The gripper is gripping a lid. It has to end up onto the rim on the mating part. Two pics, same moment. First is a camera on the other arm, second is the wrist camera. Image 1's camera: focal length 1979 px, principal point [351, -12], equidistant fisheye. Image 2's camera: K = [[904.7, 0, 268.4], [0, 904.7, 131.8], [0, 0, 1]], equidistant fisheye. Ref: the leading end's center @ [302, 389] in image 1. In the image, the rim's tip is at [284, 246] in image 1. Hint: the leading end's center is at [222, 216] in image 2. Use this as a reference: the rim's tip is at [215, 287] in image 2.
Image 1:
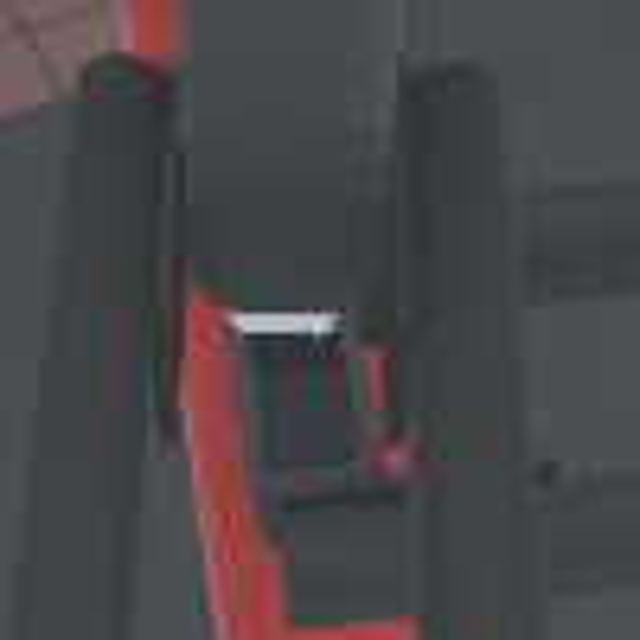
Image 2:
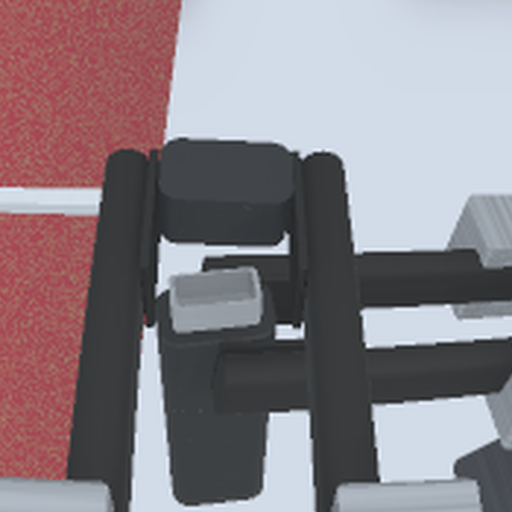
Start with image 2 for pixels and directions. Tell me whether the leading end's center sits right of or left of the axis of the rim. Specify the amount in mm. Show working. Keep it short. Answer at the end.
Leading end at [222, 216], rim at [215, 287]
Gap along the axis ≈ 24.3 mm
Pushed straight on, it lands at [222, 295]
Its miss has a component of 7.0 px right
Scale that way ≈ 4.81 px/mm
Offset = 7.0 / 4.81 = 1.5 mm
=> 1.5 mm right
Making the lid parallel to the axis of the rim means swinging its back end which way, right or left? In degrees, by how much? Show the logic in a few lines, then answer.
Leading end at [222, 216]
10 mm back along its center line: [225, 183]
If it were straight, that would be at [222, 178]
The difference has a component of 2.5 px right
At about 5.57 px/mm, that's 2.5 / 5.57 = 0.4 mm
Its back end leans asin(0.4 / 10) = 2° that way, so its leading end points left
=> 2° left
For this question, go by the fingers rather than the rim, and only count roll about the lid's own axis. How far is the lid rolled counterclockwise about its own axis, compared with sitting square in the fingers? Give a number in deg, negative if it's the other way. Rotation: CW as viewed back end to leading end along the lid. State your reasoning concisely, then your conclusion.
Across its leading end, its midline runs from [159, 213] to [285, 218]
Square in the fingers, that would run from [159, 213] to [285, 218]
So it's rolled about 0°
=> 0
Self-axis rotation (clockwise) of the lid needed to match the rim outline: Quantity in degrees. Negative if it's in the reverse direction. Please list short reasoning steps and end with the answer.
Across its leading end, its midline runs from [159, 213] to [285, 218]
Matched to the rim, that would run from [160, 220] to [284, 211]
So it's rolled about 8° clockwise
=> -8
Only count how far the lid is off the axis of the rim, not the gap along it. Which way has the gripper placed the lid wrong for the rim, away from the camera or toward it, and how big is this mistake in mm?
Toward the camera, 1.9 mm.
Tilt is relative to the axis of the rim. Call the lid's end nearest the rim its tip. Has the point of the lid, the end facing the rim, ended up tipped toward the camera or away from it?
Away from it
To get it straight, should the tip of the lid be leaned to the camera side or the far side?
Lean it 7° to the camera side.
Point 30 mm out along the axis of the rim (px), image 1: [281, 406]
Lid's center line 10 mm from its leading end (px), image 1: [311, 438]
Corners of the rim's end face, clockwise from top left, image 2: [168, 275], [256, 266], [263, 300], [172, 309]
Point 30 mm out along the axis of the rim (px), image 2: [214, 187]
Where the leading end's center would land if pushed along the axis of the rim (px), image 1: [307, 257]
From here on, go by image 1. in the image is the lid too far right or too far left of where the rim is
too far right
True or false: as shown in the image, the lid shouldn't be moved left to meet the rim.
False
